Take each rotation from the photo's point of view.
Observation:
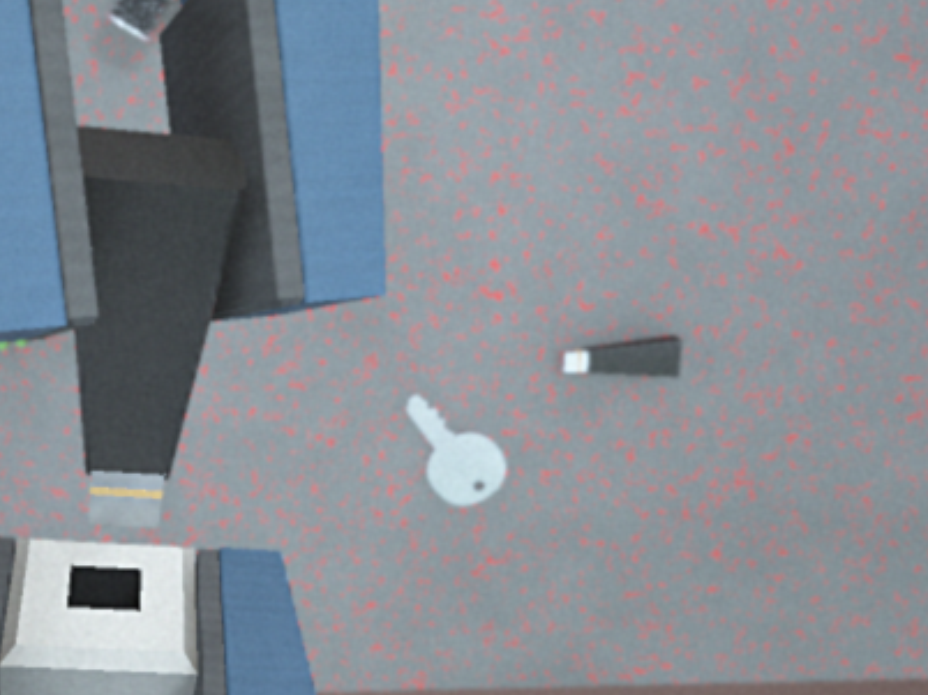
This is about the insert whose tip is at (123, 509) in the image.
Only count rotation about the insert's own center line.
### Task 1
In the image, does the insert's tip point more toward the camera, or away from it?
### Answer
away

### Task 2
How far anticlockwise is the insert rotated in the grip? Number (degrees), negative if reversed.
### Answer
-17

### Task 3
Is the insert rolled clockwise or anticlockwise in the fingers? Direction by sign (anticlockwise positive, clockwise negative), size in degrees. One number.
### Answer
-17
